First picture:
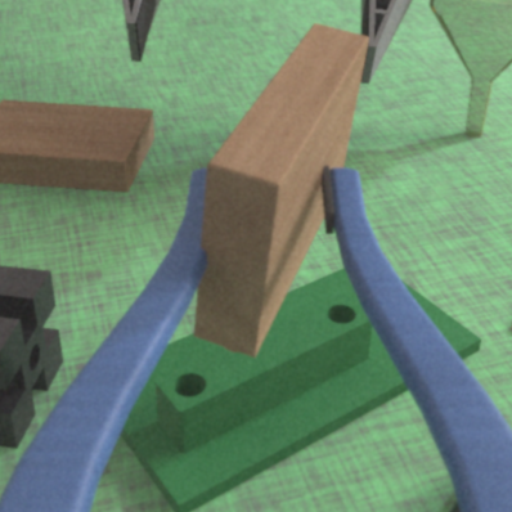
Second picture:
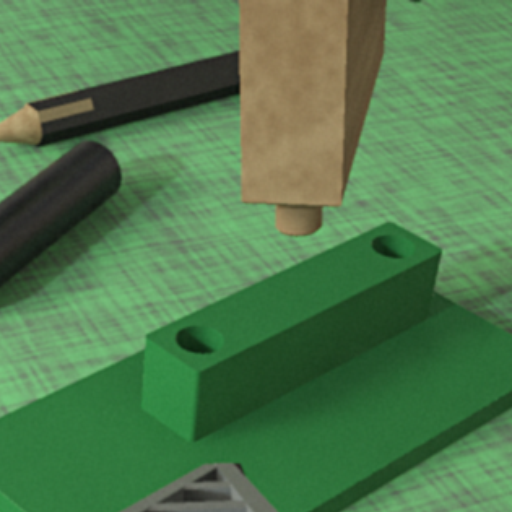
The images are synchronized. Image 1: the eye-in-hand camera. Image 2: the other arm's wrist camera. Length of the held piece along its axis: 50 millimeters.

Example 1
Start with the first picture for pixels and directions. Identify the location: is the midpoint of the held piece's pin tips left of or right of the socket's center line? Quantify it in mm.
Right, 0.1 mm

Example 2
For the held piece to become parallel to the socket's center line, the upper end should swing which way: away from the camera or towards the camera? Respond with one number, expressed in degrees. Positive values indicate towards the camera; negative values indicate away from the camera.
-7

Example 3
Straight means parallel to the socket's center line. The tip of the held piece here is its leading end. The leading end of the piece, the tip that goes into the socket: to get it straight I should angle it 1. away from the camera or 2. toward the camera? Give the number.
2

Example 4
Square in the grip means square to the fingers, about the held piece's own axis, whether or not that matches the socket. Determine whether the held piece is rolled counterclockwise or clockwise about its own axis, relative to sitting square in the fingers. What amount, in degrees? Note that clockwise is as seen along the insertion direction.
Clockwise, 20°

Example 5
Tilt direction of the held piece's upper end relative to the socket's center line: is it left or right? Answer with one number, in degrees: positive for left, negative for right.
-5

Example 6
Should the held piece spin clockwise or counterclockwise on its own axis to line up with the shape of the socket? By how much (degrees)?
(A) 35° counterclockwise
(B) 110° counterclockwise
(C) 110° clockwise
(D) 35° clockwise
D

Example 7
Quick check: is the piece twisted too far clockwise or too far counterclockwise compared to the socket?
counterclockwise
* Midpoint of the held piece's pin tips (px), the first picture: [272, 275]
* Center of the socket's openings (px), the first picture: [270, 347]
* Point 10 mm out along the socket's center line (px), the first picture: [270, 315]
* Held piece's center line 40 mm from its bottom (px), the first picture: [293, 132]
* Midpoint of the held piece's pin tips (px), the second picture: [319, 166]
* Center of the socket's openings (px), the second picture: [301, 290]
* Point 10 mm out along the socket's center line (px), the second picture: [309, 235]
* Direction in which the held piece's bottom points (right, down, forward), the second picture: [0.05, 0.79, 0.61]
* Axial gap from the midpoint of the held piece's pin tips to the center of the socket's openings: 21.7 mm
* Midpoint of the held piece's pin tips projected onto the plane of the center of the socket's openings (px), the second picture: [301, 291]
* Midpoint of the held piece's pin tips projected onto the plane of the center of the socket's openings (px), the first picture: [270, 346]
